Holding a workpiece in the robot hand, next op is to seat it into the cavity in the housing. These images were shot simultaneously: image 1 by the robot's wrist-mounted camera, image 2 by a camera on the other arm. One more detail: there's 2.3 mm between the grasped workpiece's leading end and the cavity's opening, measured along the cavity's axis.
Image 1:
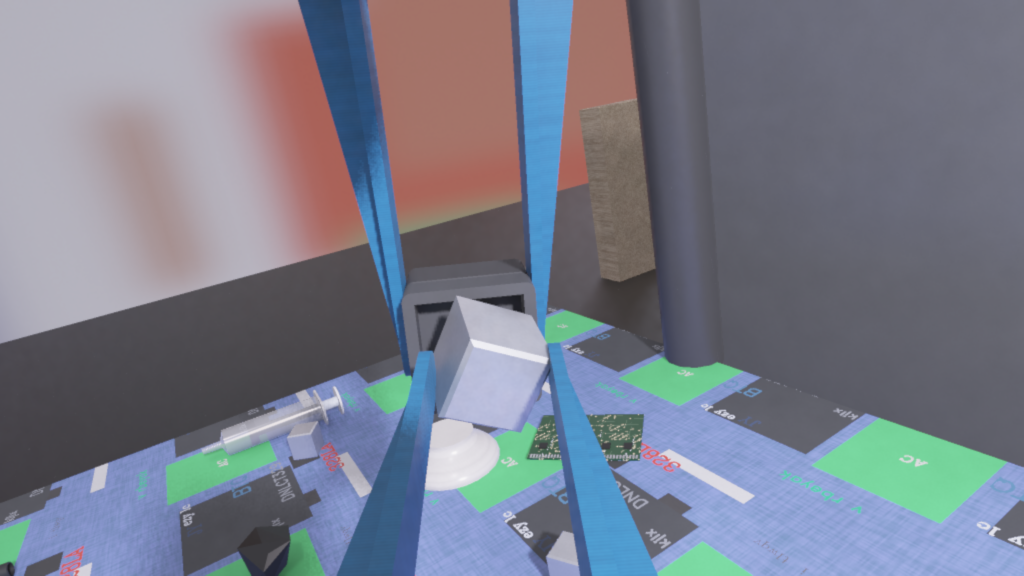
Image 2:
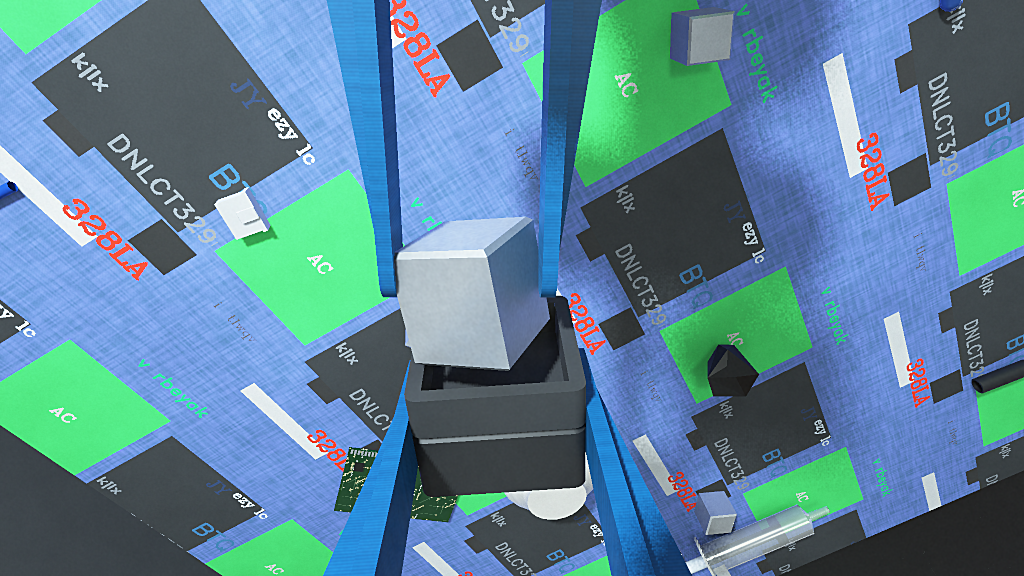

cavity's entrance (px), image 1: (474, 350)
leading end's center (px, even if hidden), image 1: (479, 338)
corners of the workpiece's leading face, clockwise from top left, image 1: (458, 298), (525, 316), (499, 375), (433, 360)
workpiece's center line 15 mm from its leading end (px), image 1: (492, 375)
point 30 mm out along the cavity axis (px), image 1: (481, 413)
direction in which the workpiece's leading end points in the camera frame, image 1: [-0.21, -0.42, 0.88]
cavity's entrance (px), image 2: (494, 342)
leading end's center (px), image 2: (485, 344)
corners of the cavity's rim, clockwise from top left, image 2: (432, 310), (554, 302), (569, 380), (420, 390)
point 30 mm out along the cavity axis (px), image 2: (479, 188)
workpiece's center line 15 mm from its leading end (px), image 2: (468, 265)
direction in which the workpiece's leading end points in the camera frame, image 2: [0.18, 0.92, 0.35]
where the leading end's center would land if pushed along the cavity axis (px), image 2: (486, 354)
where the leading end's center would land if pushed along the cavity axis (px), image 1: (478, 334)
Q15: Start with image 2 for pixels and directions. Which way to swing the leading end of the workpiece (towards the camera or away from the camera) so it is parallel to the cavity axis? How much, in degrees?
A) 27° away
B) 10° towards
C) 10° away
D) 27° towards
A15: C
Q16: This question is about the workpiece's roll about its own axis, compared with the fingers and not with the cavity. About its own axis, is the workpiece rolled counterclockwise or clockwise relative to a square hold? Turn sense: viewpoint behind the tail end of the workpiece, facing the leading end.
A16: clockwise
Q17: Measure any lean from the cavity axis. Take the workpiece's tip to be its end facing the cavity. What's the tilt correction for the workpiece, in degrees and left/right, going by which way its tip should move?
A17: 6° left
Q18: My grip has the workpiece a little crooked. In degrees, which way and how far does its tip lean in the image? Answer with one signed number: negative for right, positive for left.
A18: -6°
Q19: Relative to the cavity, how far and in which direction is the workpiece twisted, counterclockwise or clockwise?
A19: It's twisted 25° clockwise.
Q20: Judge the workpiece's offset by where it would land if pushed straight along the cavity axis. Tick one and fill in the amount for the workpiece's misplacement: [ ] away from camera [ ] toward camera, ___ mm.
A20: Toward camera, 3.6 mm
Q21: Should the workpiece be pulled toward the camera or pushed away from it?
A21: pushed
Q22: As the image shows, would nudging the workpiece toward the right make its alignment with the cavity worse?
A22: No
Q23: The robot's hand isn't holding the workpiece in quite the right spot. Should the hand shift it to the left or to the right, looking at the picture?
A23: It should shift it to the right.
